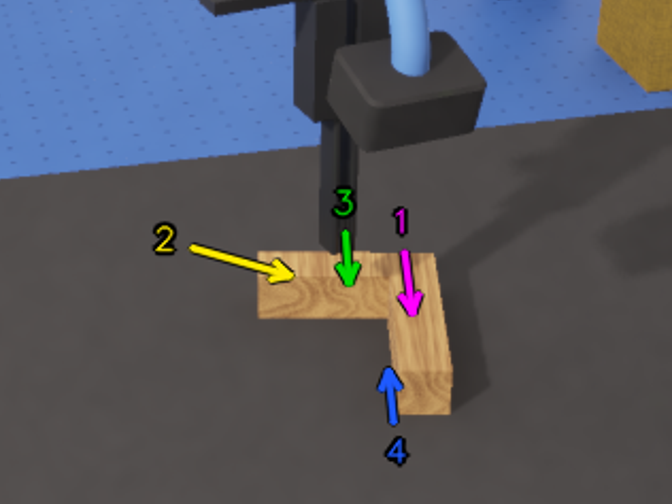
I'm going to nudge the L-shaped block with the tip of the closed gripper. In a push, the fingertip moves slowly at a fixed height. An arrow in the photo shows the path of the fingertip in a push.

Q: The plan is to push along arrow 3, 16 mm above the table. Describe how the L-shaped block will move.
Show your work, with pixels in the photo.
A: The push goes from [345, 233] to [349, 282].
In the photo, it goes mostly down.
The center of mass is at [380, 312]. Projected to the push's height, it's at [380, 303].
The push's line passes left of the center of mass.
Pushing down, left of the center of mass, turns it counterclockwise.
Answer: It slides, and turns counterclockwise by about 10° (seen from above).
